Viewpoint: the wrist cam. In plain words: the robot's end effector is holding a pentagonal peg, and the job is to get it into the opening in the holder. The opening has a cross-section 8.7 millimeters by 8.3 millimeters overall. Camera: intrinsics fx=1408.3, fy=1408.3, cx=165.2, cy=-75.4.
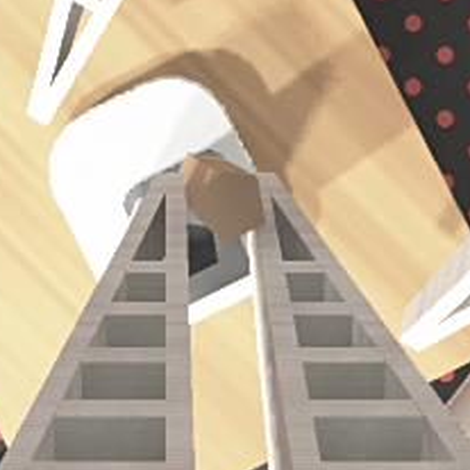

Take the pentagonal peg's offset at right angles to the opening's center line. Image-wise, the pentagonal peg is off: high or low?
High

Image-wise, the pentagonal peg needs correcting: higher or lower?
Lower

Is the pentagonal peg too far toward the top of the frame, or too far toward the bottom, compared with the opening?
Too far toward the top

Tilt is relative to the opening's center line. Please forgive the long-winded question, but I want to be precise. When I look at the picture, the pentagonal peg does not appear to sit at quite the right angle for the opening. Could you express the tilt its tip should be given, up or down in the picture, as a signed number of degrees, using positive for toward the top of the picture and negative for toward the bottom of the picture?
+7°

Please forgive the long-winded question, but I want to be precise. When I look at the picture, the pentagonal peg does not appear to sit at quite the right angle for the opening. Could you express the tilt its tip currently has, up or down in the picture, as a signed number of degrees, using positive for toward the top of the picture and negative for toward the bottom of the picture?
-7°

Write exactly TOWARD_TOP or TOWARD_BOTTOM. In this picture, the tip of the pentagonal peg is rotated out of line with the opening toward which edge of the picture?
TOWARD_BOTTOM

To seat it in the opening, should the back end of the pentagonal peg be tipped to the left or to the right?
left

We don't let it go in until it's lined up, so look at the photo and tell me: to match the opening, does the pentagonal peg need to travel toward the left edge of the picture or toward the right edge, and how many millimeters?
Toward the left edge, 2 mm

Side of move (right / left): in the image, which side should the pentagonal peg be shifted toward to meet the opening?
Left
